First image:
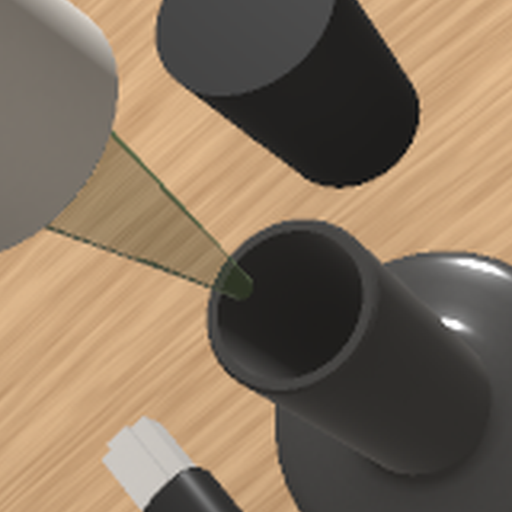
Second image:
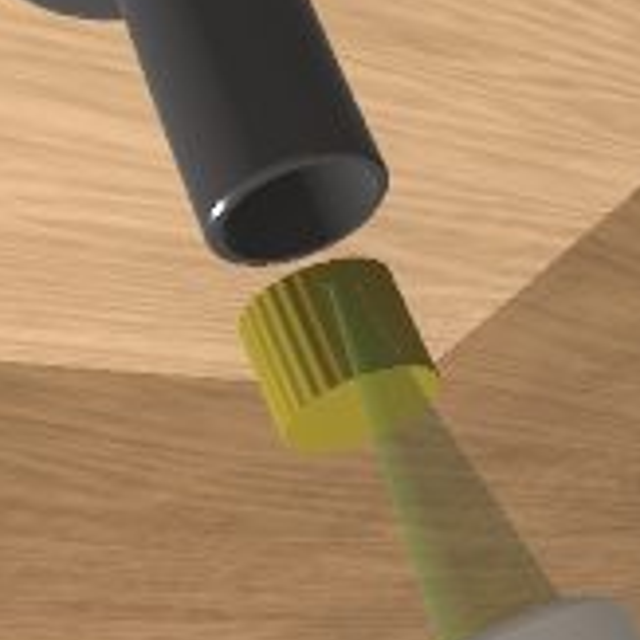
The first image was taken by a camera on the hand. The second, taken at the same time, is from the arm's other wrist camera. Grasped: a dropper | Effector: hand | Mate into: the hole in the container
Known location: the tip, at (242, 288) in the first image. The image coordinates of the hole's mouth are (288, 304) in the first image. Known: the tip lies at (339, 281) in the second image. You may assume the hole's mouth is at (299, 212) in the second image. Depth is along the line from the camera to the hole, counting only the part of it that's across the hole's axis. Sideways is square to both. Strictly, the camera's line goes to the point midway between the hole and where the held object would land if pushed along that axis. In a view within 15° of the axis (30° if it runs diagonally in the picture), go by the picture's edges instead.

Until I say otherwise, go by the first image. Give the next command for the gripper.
It's lined up and straight, so slide it straight in.
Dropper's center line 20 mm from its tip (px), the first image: (127, 211)
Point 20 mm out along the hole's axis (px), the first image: (186, 231)
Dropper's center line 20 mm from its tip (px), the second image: (429, 475)
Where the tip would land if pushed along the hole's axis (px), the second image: (310, 214)
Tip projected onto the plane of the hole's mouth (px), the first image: (277, 312)
